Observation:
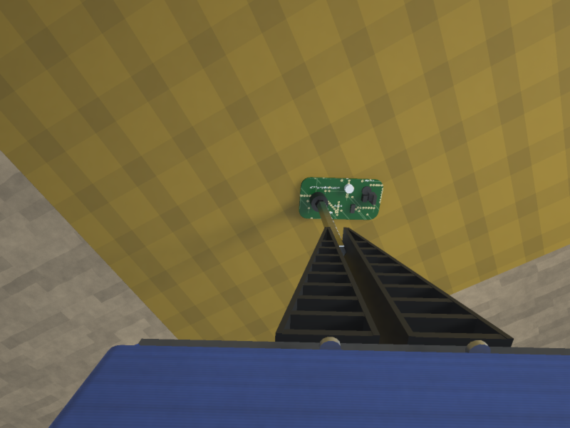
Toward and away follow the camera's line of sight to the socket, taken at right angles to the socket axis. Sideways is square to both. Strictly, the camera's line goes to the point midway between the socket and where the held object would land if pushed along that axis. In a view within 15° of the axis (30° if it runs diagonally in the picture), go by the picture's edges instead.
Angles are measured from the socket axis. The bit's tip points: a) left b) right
b
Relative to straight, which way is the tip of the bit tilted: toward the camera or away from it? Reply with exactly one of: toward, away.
away
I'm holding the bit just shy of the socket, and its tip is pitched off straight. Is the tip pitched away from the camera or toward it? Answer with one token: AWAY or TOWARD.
AWAY
